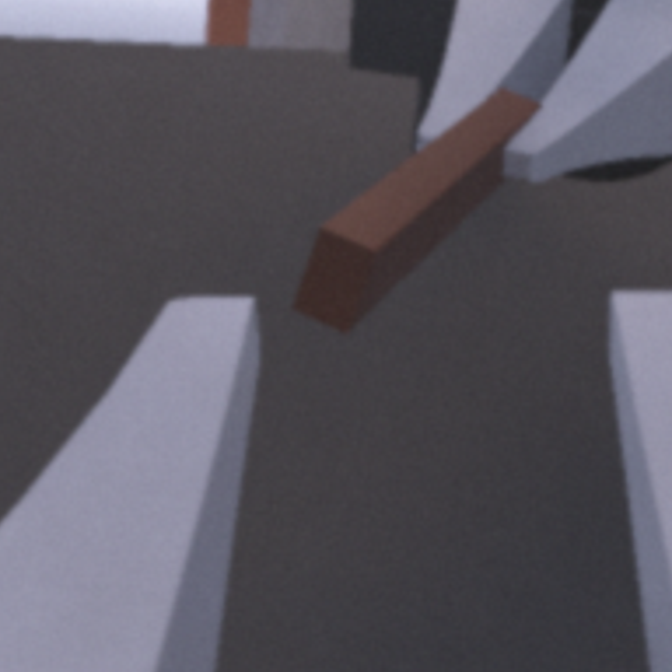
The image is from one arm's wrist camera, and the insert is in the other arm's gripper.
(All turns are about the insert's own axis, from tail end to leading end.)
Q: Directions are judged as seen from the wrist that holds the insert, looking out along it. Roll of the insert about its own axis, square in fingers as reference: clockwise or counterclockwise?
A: counterclockwise

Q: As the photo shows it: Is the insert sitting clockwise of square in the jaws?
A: yes
